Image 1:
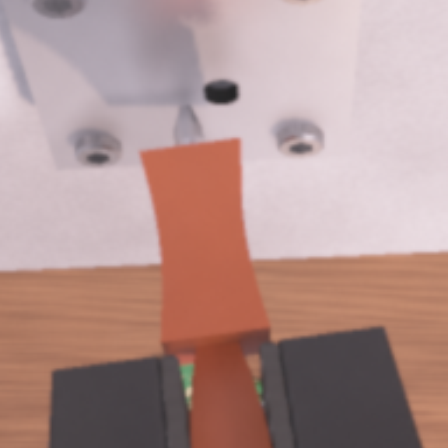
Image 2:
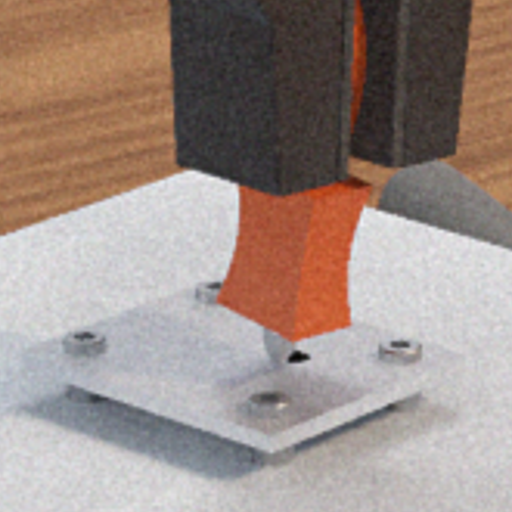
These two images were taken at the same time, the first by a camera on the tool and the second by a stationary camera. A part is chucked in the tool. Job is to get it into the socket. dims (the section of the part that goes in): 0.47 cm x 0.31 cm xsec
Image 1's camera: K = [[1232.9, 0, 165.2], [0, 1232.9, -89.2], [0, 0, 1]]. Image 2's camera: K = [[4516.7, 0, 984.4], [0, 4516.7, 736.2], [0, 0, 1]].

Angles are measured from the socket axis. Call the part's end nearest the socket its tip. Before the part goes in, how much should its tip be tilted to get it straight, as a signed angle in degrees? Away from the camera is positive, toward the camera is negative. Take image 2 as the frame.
-2°
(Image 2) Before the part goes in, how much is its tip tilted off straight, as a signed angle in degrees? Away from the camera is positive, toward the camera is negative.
+2°
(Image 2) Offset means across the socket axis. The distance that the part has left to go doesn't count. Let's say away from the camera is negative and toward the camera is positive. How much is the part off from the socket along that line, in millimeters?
+4 mm
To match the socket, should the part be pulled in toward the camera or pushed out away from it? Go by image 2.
Pushed out
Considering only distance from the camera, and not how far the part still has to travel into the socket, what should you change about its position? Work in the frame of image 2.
Move it farther from the camera
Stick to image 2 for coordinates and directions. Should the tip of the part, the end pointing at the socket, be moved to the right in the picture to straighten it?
Yes
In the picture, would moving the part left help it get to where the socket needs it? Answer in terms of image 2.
No
